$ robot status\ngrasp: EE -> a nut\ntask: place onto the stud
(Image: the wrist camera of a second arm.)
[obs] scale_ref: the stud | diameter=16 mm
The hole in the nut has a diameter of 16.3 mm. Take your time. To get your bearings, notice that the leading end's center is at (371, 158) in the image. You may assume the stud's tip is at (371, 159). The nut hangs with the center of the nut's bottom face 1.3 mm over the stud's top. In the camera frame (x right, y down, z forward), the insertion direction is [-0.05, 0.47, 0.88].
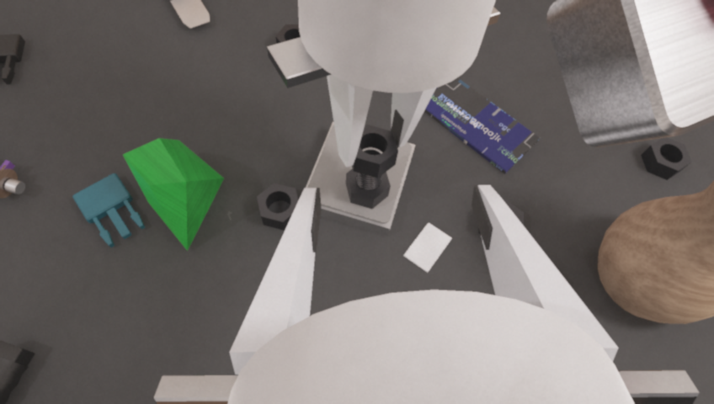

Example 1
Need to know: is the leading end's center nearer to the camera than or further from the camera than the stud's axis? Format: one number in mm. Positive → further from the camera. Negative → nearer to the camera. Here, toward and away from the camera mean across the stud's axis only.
0
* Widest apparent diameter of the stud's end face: 24 px
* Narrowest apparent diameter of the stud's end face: 20 px

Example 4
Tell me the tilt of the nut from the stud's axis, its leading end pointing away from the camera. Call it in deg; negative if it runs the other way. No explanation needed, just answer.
-5
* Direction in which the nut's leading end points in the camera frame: [-0.07, 0.54, 0.84]
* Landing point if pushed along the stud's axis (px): (371, 159)
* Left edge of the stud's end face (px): (359, 157)
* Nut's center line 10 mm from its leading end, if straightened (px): (372, 149)
